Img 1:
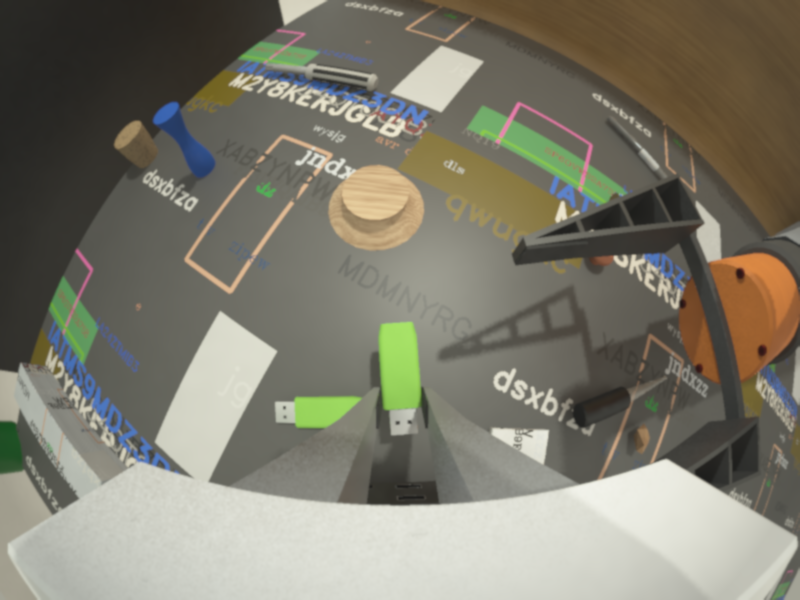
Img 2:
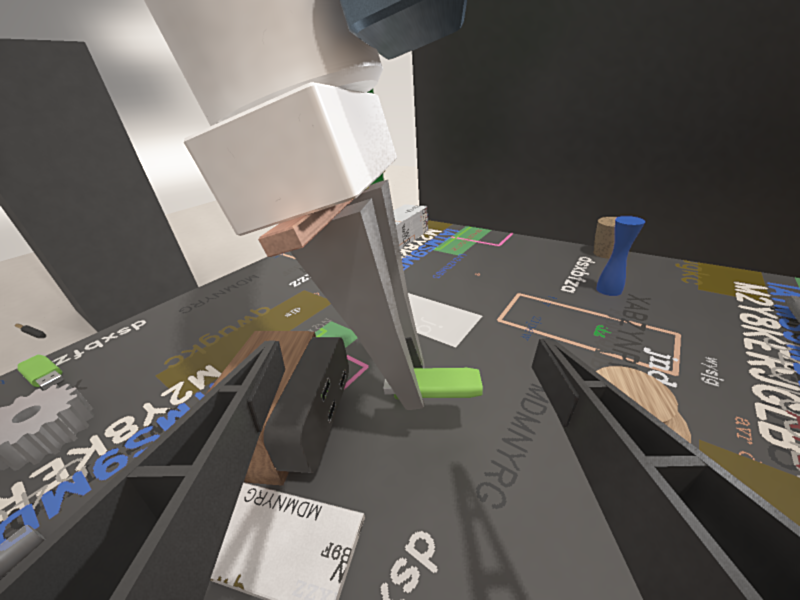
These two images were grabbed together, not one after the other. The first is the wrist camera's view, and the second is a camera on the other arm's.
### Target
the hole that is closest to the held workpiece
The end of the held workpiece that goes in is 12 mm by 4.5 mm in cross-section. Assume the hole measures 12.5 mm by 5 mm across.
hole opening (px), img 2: (325, 389)
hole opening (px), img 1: (411, 497)
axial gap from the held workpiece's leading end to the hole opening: 32.9 mm
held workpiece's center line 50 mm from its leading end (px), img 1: (396, 325)
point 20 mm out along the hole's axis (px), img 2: (361, 390)
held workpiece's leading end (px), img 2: (384, 383)
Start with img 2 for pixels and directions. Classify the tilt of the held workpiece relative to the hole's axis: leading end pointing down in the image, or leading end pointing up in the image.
down
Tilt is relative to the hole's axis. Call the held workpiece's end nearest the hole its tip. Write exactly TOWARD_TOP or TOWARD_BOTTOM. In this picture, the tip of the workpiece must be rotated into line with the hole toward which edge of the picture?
TOWARD_TOP
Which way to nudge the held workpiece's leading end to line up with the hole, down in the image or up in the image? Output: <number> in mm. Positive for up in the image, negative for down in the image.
-4.3
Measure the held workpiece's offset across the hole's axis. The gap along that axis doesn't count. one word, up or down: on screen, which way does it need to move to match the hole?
down
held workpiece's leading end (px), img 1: (404, 433)
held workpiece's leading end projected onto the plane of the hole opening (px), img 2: (326, 381)
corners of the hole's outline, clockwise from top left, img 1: (397, 496), (423, 495), (425, 498), (398, 500)
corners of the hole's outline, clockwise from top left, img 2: (328, 378), (330, 384), (323, 401), (321, 395)
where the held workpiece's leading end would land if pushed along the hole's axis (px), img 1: (405, 500)
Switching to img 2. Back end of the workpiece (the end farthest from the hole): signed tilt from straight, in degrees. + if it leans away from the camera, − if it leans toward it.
3°
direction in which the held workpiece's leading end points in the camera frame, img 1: [0.07, 0.97, -0.25]
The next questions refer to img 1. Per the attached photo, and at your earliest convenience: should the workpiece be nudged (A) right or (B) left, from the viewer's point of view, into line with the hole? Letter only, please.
A
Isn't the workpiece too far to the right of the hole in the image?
No
